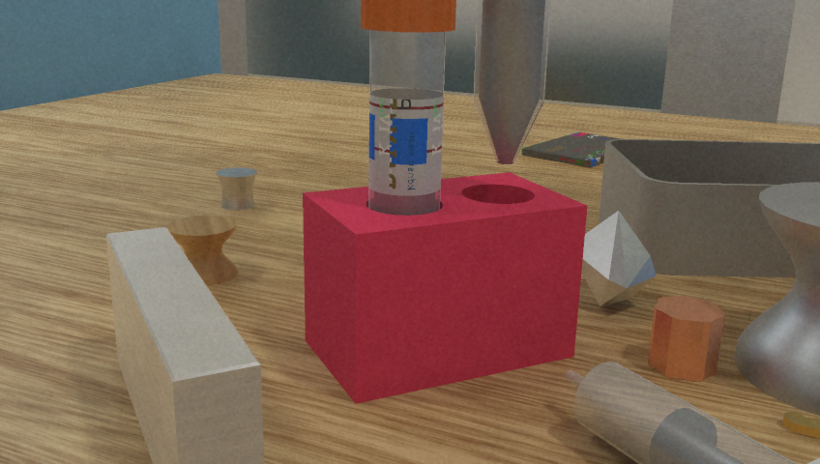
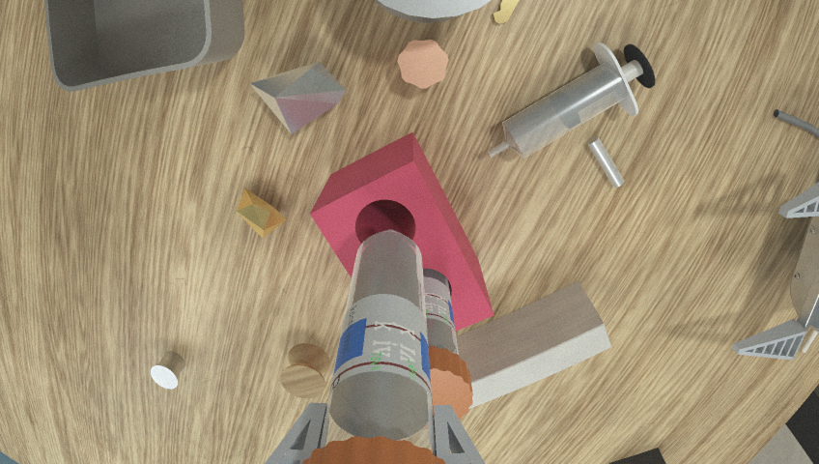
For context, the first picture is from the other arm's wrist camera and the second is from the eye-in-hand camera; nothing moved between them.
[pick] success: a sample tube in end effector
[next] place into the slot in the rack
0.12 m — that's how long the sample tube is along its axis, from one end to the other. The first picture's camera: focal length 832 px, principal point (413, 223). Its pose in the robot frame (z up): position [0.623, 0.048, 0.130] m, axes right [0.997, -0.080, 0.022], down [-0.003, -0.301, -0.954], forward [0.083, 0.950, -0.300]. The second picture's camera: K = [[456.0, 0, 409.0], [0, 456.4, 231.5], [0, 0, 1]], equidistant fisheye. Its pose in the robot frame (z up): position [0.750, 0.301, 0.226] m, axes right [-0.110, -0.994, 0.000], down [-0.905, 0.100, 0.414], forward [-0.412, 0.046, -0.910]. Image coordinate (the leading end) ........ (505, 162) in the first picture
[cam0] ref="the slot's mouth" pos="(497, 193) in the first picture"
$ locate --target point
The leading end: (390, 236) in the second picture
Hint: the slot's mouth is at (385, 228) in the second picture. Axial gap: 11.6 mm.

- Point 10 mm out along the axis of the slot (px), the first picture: (499, 165)
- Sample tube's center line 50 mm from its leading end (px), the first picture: (513, 8)
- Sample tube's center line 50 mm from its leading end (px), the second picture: (385, 309)
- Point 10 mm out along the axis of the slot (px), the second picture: (384, 238)
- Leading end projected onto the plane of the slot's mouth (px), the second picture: (391, 224)
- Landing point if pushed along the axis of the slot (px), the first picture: (503, 195)
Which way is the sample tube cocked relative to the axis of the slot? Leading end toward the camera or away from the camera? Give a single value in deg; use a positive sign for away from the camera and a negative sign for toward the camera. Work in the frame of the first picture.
+1
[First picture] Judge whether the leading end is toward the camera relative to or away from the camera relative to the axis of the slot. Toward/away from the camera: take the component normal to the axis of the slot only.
Toward
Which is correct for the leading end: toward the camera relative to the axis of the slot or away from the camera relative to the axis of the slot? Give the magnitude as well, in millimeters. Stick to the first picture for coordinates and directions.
Toward, 2 mm
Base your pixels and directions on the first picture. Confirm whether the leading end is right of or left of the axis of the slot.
Right
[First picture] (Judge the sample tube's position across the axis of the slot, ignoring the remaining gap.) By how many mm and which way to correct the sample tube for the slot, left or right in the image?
2 mm left
